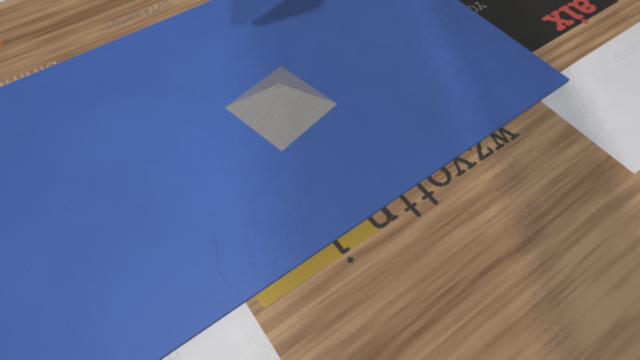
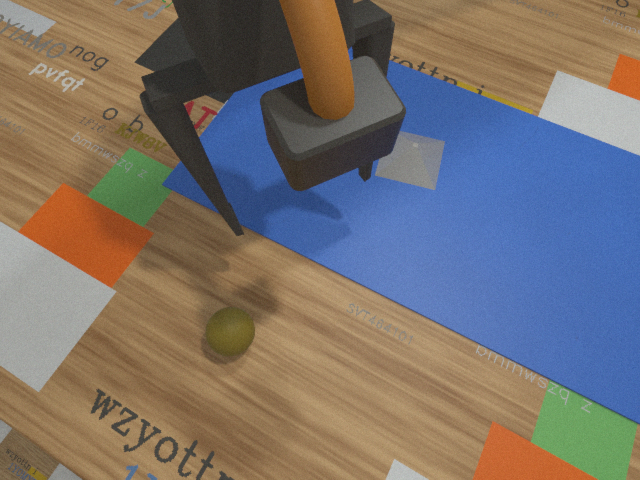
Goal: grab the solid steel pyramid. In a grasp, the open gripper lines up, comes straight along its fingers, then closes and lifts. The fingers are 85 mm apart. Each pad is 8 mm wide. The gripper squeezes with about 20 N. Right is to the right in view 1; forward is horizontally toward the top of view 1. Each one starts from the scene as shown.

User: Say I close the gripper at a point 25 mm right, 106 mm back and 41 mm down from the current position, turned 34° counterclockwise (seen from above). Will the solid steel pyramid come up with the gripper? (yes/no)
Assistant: no

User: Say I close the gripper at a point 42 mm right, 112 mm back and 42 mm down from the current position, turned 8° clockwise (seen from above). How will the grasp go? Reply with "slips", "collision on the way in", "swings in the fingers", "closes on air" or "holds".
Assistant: slips

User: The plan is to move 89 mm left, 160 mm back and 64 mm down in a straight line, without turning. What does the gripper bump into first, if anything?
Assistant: The table
